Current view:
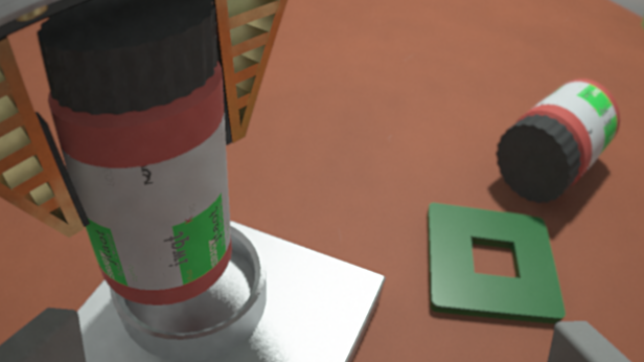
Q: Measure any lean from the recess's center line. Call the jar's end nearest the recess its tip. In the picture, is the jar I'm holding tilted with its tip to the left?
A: Yes

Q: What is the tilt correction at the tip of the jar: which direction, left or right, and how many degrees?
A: Right, 2°

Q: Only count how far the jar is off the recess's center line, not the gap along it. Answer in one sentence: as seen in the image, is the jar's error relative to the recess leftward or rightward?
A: Its error is leftward.
